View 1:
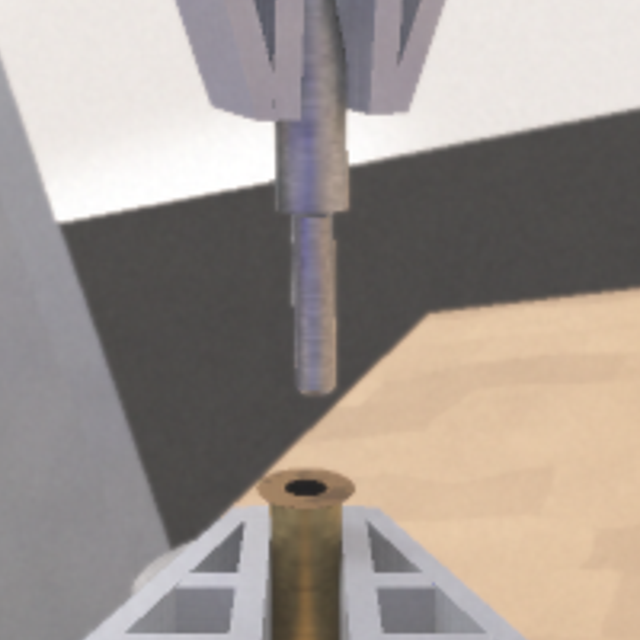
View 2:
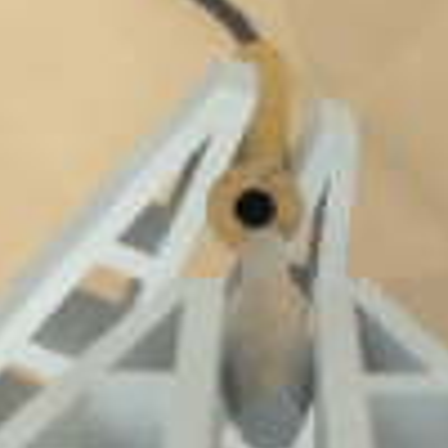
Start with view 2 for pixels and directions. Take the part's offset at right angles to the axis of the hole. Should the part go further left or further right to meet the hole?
left

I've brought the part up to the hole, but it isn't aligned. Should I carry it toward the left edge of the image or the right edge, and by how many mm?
The left edge, 1.1 mm

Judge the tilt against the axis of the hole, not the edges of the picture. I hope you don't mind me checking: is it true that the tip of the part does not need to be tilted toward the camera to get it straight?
No

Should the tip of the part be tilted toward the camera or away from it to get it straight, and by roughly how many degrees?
Toward the camera, 4°
